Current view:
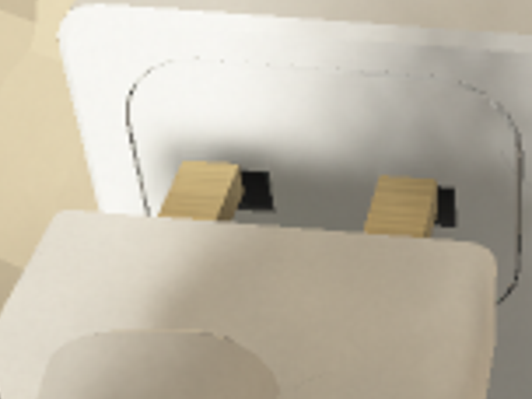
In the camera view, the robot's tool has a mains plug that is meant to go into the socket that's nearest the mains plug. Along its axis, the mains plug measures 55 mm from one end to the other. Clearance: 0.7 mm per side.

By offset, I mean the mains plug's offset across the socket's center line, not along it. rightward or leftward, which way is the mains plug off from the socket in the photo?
leftward
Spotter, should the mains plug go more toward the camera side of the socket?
No
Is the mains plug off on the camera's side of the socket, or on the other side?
the camera's side
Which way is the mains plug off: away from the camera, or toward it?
toward
